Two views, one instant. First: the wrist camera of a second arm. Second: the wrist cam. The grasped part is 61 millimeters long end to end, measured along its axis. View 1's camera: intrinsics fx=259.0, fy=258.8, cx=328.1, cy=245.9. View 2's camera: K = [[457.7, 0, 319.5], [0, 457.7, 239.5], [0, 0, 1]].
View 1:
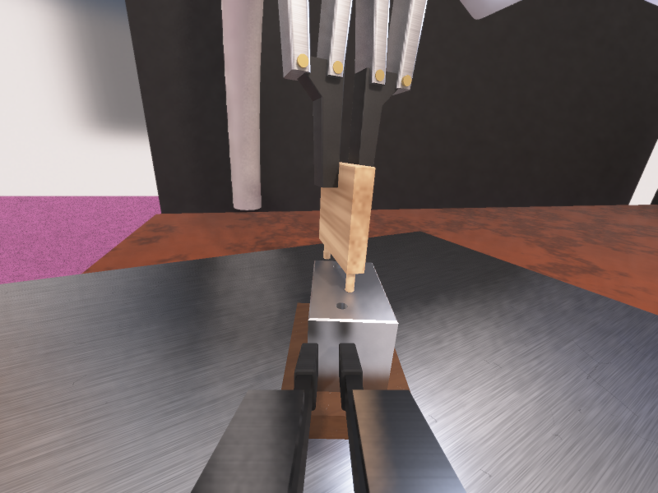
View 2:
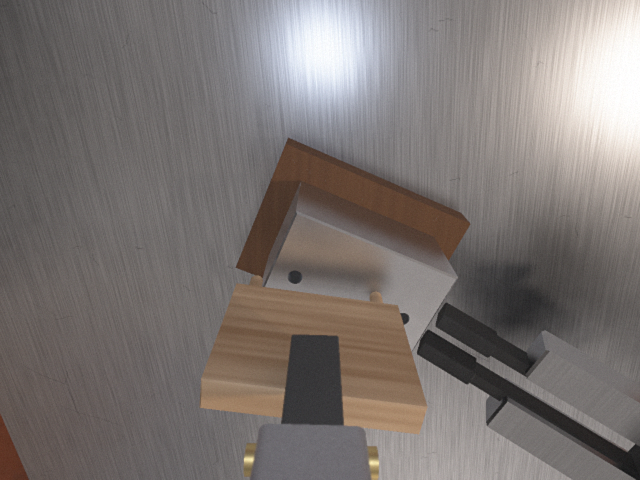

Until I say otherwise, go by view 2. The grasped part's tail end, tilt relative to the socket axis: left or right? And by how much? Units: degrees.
0.0°
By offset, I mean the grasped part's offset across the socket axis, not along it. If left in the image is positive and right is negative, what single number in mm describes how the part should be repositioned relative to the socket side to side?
-12.1 mm
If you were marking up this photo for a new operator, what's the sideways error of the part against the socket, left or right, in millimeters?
Left, 12.1 mm
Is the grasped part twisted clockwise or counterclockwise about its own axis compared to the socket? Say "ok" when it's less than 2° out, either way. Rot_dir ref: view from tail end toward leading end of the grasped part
counterclockwise
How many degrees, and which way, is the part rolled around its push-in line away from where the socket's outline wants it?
14.9° counterclockwise.
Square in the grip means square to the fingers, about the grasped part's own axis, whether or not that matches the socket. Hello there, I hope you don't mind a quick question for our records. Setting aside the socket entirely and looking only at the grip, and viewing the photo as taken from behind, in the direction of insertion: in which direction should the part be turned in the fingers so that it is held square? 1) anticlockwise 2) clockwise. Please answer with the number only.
1
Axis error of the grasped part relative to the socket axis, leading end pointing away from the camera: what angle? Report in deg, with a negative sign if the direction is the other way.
0.0
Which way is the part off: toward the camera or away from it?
Toward the camera, 5.0 mm.
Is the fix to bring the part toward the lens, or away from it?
Away from the lens, 5.0 mm.
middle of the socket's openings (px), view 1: x=339, y=283
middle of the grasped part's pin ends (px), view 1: x=336, y=272
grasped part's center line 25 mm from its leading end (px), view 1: x=339, y=231
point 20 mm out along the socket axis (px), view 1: x=341, y=248
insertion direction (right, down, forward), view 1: [-0.05, 0.94, 0.34]
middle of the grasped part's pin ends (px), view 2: x=316, y=288
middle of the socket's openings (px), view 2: x=349, y=298
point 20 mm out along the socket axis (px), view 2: x=352, y=328
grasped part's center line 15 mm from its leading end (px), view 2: x=315, y=309
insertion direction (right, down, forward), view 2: [0.01, -0.38, 0.92]
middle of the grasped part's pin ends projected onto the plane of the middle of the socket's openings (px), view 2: x=316, y=287
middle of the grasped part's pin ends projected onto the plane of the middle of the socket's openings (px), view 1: x=336, y=272
